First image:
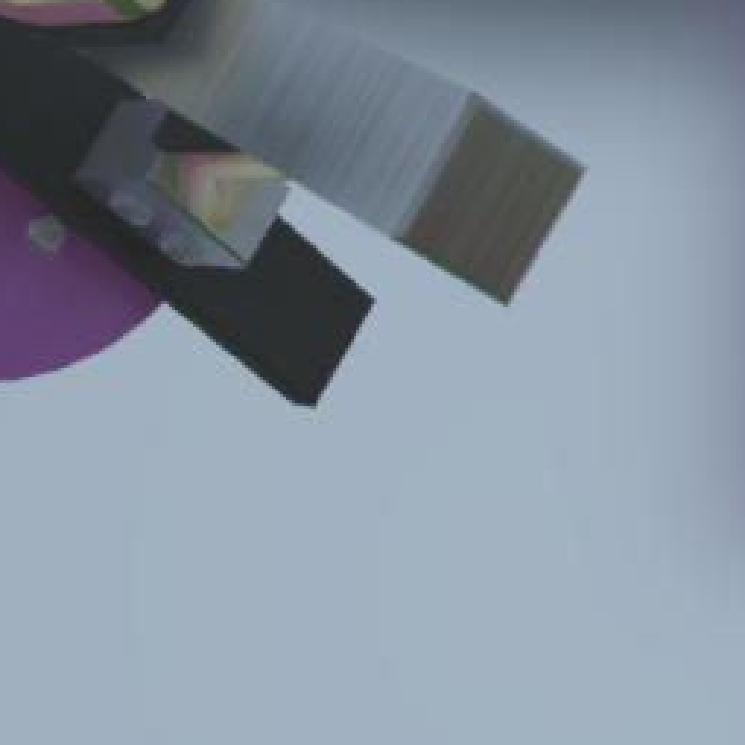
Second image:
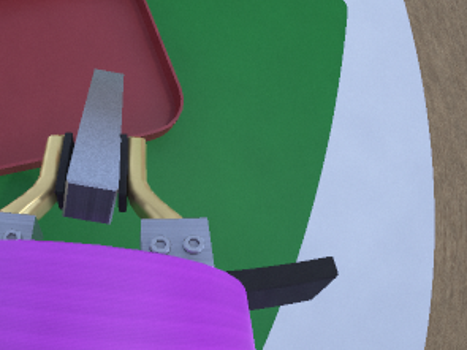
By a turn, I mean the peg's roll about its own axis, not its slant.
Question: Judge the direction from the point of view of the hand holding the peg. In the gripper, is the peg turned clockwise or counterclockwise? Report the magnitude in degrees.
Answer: Clockwise, 10.6°

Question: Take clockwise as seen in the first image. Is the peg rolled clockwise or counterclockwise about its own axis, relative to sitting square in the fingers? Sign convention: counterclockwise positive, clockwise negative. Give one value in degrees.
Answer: 10.6

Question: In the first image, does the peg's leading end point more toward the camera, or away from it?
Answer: Toward
